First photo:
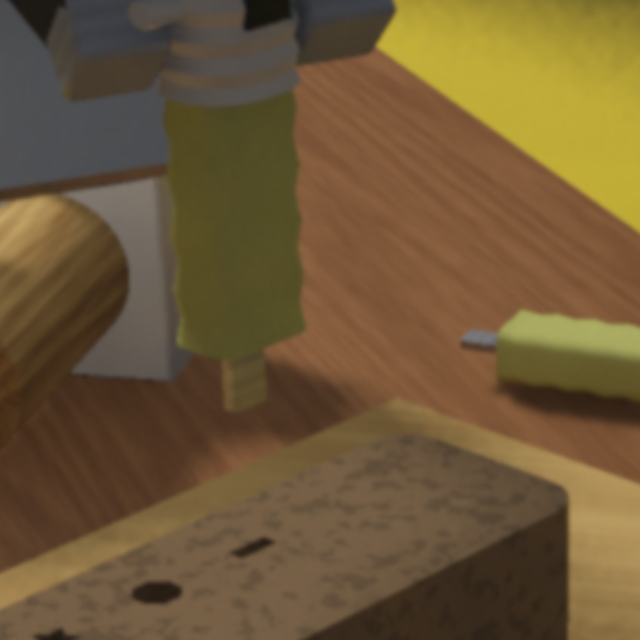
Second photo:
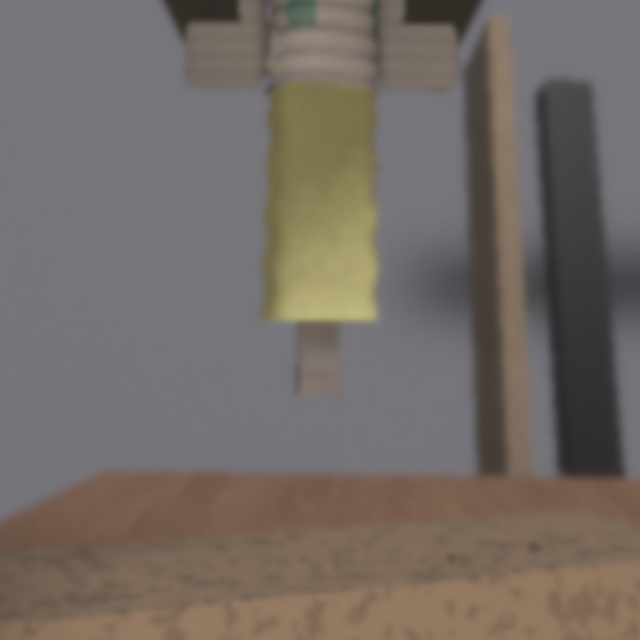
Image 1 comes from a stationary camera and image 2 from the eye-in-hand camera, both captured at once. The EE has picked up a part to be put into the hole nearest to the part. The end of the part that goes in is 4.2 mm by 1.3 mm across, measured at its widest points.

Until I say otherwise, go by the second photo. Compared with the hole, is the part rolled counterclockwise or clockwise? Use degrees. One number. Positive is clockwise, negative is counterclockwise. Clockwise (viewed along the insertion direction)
0
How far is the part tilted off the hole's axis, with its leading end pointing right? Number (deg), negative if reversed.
0
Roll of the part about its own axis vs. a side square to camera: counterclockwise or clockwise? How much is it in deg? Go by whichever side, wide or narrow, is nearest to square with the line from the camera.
Can't tell exactly from this view: somewhere between 6° counterclockwise and 45° counterclockwise. A closer look or another angle would help.
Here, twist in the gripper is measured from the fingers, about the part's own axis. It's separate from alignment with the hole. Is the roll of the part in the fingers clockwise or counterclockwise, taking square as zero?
Counterclockwise
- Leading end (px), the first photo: (245, 404)
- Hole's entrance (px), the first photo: (252, 547)
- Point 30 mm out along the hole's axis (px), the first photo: (236, 255)
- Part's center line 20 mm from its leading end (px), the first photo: (235, 202)
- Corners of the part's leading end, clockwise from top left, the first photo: (224, 409), (256, 396), (266, 399), (234, 413)
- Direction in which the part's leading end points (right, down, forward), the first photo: [0.04, 0.89, 0.46]
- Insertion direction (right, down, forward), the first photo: [0.04, 0.89, 0.46]
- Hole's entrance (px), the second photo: (315, 567)
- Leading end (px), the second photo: (317, 395)
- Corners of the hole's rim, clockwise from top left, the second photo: (287, 567), (334, 563), (342, 567), (294, 572)
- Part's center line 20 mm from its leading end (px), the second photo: (320, 193)
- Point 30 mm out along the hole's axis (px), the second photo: (321, 241)
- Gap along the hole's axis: 15.0 mm
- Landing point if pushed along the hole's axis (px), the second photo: (314, 567)
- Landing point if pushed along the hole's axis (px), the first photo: (253, 547)
